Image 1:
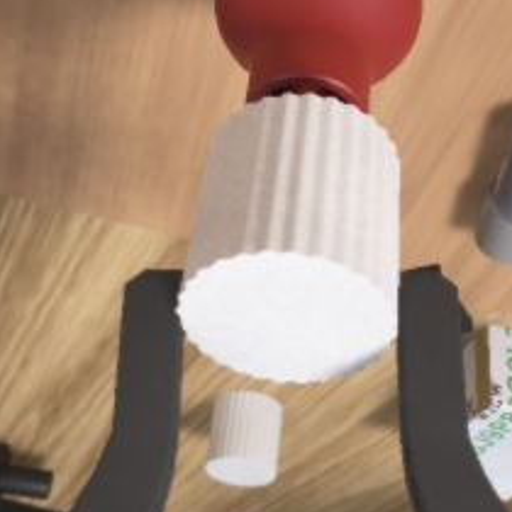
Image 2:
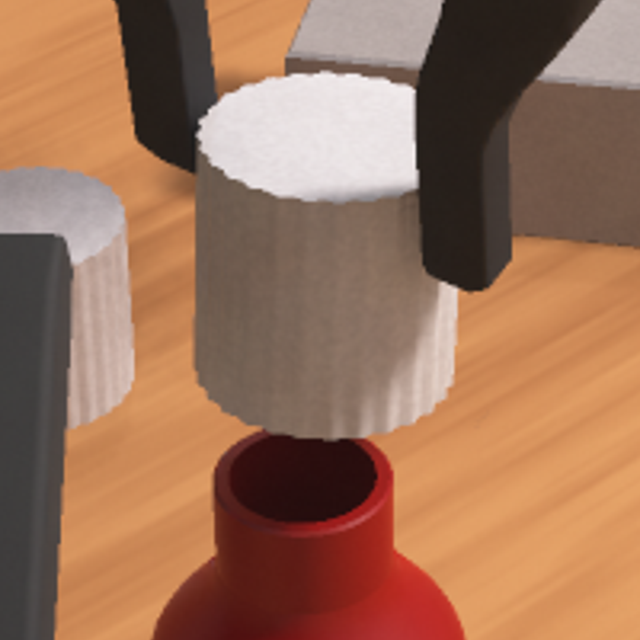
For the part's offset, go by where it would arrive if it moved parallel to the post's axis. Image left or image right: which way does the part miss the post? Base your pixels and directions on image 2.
Image right
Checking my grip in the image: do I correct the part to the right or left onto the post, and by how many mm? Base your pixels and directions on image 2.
Left, 2.1 mm
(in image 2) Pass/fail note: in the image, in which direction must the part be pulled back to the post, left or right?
Left
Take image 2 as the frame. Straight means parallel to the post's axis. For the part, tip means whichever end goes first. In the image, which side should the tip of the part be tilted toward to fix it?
Right
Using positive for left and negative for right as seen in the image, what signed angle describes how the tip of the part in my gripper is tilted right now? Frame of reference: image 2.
3°
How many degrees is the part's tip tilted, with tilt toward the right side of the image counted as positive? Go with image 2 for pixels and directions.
-3°
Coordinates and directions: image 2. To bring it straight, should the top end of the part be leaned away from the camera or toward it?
Lean it 4 degrees toward the camera.
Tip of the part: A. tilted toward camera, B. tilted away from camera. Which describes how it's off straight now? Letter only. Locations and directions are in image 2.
A
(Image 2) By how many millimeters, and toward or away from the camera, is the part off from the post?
2.2 mm away from the camera.
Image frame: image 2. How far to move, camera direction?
2.2 mm toward the camera.
